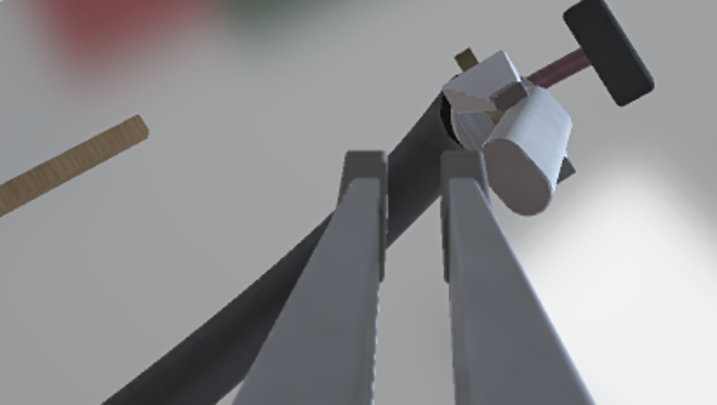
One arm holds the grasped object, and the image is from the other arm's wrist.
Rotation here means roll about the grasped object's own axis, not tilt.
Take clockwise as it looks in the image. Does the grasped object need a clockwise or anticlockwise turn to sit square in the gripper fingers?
clockwise
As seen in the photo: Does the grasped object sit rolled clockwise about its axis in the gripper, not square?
no
